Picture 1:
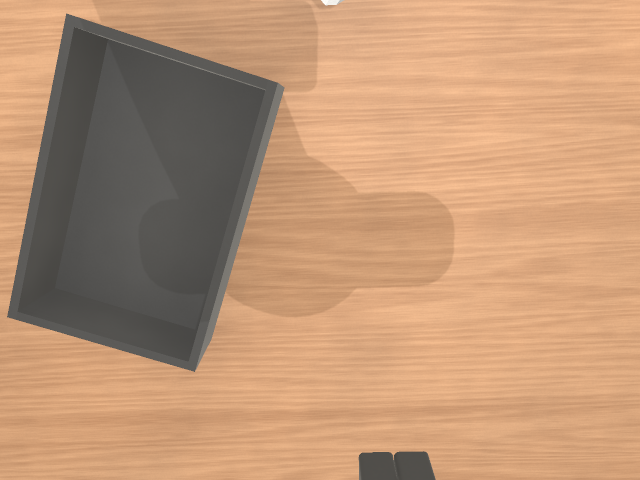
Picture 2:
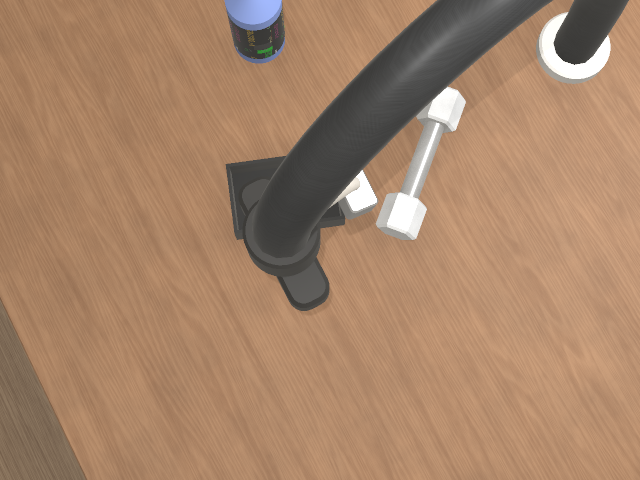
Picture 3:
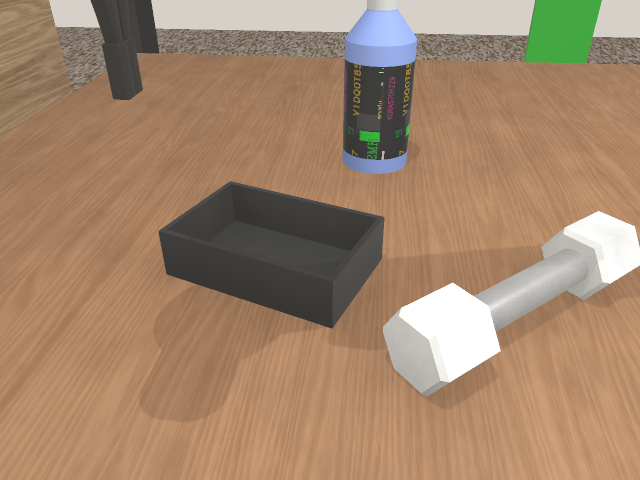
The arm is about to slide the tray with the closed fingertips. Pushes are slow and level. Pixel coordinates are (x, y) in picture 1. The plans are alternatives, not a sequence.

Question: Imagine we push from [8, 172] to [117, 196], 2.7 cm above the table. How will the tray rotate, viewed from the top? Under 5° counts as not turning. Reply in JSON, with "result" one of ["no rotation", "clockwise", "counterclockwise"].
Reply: {"result": "no rotation"}

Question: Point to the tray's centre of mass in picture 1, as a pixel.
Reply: [153, 197]

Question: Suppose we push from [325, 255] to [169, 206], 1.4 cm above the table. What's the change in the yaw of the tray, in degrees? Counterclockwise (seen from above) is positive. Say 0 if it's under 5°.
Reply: 0

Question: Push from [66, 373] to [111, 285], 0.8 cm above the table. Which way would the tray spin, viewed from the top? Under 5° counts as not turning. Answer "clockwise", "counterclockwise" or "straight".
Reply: straight

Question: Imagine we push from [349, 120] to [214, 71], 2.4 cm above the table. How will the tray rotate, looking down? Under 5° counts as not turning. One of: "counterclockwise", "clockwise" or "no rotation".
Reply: counterclockwise

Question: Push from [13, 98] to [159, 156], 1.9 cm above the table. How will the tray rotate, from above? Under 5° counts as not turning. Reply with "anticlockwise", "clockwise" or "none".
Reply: clockwise

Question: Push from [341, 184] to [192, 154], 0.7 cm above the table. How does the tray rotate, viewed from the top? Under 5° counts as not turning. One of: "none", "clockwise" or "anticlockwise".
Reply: anticlockwise

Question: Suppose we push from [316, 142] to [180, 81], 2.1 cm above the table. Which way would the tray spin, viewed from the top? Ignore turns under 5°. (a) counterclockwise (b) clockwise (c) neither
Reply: a

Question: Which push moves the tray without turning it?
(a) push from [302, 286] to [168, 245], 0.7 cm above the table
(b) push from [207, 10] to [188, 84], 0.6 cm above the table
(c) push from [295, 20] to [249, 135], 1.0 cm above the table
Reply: (b)
